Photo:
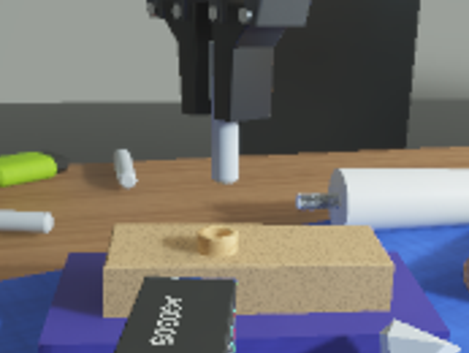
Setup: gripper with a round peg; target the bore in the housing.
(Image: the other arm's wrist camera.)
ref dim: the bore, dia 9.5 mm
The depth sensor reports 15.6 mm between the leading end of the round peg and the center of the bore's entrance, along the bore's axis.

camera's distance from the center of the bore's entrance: 29.6 cm
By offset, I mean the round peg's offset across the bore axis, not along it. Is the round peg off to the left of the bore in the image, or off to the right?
It's off to the right.
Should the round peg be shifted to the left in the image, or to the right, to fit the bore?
It should be shifted to the left.
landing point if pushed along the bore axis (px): (223, 223)
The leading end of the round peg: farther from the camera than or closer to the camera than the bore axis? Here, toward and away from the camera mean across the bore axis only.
farther
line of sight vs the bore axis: 70°
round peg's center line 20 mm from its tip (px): (224, 126)
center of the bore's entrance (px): (217, 231)
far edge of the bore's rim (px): (217, 227)
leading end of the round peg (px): (225, 182)
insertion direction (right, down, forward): [-0.10, 0.96, 0.27]
